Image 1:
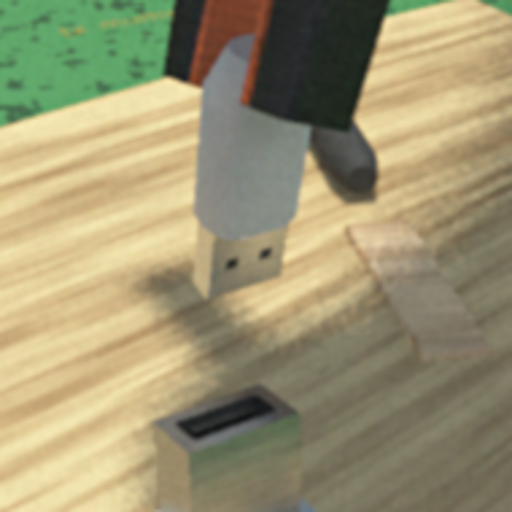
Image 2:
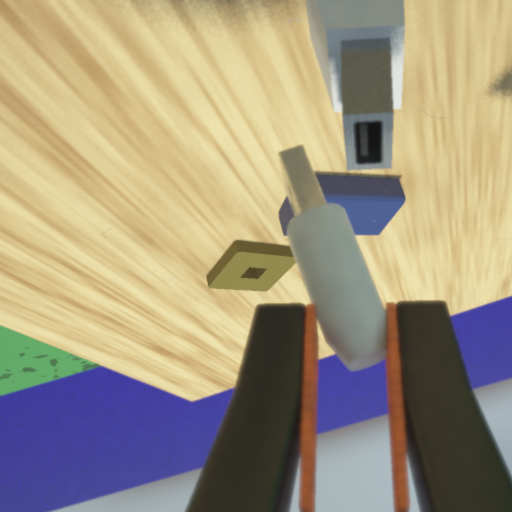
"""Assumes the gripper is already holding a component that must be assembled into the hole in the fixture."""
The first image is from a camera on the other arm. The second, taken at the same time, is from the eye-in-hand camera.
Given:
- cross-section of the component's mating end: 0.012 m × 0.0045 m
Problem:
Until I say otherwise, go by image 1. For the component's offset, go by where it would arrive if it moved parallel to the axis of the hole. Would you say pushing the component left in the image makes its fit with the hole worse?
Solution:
No
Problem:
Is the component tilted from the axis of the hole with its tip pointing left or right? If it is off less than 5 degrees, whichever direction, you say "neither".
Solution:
left
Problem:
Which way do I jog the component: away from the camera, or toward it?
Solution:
toward
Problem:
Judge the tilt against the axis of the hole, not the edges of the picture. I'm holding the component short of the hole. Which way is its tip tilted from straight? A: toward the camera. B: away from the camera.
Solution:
B
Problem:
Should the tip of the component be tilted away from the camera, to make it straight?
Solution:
No
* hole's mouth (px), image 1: (226,417)
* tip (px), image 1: (236,279)
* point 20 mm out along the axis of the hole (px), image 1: (219,277)
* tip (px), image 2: (293,167)
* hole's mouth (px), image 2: (368,143)
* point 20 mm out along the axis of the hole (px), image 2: (371,234)
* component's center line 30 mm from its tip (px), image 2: (352,320)
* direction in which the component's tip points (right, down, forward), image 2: [-0.34, -0.91, 0.24]
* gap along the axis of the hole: 12.1 mm
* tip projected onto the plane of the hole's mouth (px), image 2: (294,109)
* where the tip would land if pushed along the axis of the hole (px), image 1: (240,355)
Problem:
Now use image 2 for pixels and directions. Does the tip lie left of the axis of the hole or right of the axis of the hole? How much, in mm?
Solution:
left, 13.9 mm
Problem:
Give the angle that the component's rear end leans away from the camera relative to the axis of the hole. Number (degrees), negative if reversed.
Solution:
2
